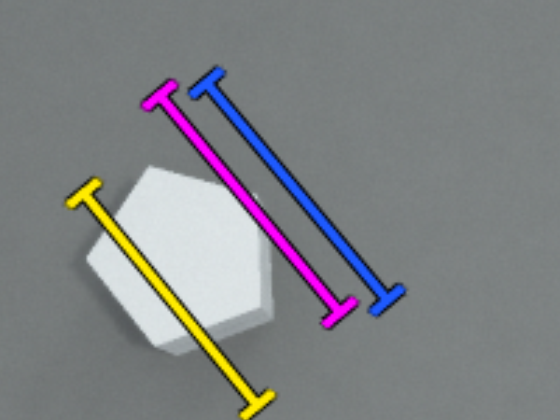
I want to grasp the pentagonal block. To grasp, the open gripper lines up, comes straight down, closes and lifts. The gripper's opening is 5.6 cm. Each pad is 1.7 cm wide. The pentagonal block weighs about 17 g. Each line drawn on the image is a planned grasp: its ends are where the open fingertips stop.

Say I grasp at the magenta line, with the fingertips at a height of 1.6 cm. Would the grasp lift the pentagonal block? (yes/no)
no
